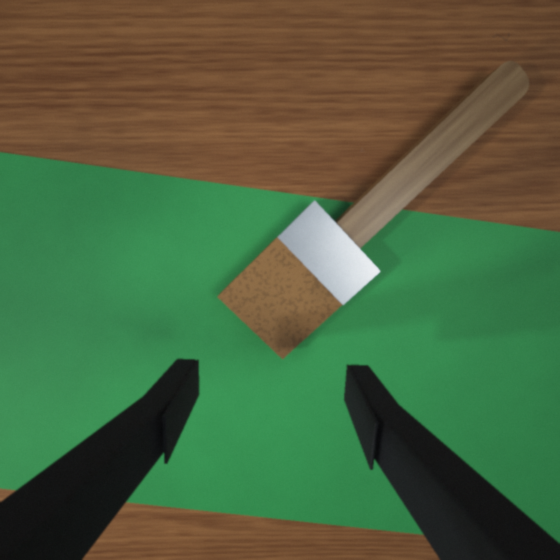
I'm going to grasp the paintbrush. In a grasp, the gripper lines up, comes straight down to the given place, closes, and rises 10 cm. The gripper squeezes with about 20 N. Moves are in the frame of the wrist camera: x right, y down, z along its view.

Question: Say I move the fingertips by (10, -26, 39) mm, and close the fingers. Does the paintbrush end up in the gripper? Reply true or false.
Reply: false

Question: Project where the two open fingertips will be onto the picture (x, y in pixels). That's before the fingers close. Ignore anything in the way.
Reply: (235, 307) and (347, 311)
